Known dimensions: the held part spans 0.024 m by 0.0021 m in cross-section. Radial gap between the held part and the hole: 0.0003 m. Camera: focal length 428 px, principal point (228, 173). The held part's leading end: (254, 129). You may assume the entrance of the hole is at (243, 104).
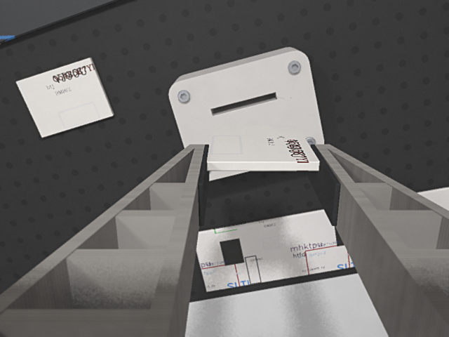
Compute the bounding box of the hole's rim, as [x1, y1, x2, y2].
[210, 92, 277, 116]
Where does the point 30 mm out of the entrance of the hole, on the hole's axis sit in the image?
(247, 123)
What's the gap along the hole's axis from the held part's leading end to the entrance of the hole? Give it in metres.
Unclear from nearly end-on: probably 0.0260 to 0.0420 m. A side view would settle it.
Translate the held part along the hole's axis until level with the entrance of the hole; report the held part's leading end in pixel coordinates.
(248, 103)
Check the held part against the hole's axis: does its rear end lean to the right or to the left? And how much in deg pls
0°
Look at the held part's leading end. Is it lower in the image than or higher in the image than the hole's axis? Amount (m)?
higher, 0.0005 m
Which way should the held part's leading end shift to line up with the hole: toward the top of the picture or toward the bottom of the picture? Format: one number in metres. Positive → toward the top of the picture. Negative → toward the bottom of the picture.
-0.0005
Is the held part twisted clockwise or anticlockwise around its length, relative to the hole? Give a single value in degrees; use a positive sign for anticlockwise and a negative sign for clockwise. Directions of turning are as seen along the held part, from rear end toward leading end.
-15
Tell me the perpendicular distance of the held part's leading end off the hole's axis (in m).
0.0017 m
